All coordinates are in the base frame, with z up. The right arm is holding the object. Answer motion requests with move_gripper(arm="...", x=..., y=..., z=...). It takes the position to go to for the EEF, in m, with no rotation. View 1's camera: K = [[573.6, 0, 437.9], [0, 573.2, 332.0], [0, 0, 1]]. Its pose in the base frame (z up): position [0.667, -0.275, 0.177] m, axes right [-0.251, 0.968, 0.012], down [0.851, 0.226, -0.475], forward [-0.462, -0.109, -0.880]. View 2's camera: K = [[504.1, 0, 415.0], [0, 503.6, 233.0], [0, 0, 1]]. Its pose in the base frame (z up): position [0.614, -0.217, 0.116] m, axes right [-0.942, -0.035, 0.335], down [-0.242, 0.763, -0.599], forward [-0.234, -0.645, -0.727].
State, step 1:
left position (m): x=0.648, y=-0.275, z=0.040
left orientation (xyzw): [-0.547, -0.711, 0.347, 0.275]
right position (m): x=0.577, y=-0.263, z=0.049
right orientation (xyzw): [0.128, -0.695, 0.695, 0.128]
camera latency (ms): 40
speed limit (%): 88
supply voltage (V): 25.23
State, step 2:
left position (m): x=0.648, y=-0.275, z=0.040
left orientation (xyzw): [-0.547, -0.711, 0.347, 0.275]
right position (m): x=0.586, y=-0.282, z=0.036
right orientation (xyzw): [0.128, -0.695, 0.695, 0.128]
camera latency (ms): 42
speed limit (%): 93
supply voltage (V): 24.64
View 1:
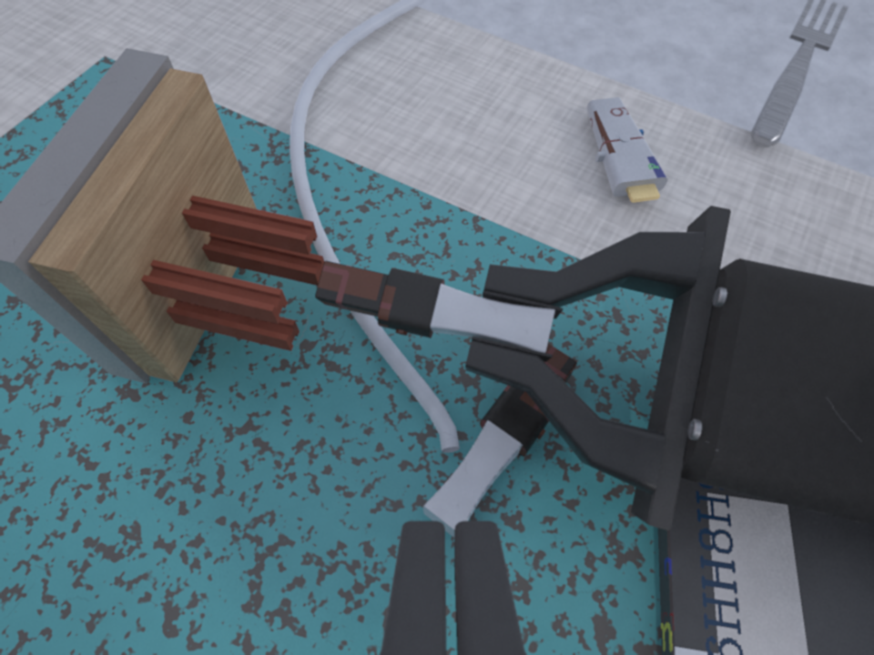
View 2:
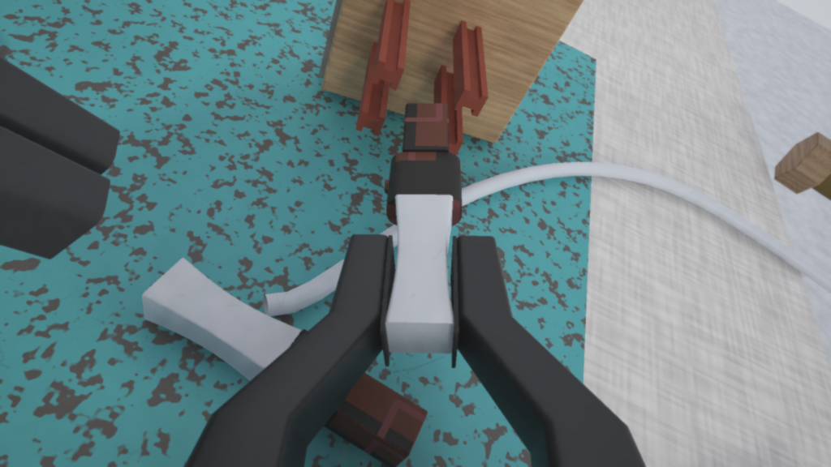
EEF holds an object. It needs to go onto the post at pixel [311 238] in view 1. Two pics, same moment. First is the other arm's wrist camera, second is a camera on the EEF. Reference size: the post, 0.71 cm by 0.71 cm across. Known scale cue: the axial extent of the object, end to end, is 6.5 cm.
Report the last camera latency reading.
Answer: 42 ms
